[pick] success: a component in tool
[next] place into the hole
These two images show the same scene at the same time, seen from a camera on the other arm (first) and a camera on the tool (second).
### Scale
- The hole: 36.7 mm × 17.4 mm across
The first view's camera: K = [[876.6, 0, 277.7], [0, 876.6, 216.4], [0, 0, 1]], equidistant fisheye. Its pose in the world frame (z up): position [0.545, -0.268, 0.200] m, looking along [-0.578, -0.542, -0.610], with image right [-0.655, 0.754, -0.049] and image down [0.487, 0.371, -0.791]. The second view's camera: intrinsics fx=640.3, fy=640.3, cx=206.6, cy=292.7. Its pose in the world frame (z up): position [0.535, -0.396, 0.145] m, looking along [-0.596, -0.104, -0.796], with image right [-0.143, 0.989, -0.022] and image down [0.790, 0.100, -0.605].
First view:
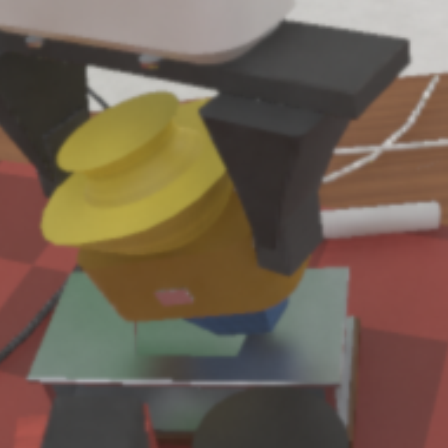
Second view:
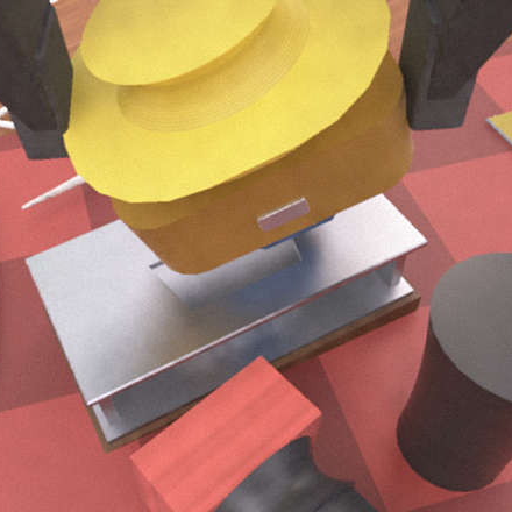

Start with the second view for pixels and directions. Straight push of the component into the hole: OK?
No. Tilt the component's tail end 16 deg to the right and 11 deg further from the camera, pivoting on its tip. Turn it 13 deg anticlockwise, as seen from its tail end. Shift the component 15.1 mm to the left and 9.2 mm nearer to the camera. Then guide it straight in.
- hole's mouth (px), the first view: [190, 333]
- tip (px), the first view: [250, 321]
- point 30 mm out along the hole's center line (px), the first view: [168, 251]
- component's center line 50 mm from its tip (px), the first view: [156, 188]
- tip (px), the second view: [292, 219]
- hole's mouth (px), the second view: [231, 260]
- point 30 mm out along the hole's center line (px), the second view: [222, 169]
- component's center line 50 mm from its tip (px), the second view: [222, 84]
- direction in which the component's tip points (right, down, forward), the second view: [0.36, 0.39, 0.85]
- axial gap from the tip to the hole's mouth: 3.3 mm
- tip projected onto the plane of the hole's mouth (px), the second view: [292, 228]
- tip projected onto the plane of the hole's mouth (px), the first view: [252, 330]
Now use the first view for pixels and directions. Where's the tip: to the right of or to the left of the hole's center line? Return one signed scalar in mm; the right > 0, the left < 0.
17.1
